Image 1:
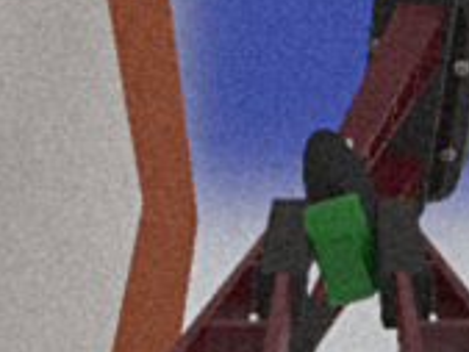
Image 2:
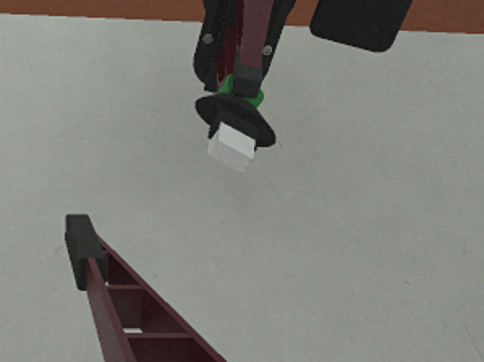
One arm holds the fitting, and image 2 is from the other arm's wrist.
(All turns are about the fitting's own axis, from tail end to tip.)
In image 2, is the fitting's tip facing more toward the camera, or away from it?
toward

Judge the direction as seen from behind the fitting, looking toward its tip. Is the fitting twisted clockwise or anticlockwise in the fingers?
anticlockwise
